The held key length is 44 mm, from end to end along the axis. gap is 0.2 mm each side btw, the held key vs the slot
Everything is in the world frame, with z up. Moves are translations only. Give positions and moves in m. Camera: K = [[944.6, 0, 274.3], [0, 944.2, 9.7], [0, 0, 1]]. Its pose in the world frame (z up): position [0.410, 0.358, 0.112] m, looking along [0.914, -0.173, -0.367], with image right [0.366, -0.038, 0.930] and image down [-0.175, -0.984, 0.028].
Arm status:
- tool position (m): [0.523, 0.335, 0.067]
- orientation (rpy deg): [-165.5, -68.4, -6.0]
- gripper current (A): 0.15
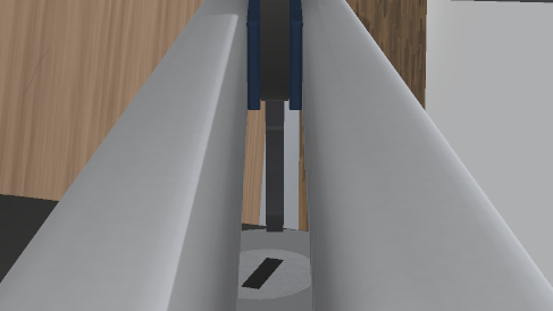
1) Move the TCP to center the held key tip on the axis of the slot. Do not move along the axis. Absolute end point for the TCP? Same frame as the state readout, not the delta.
[0.520, 0.335, 0.066]
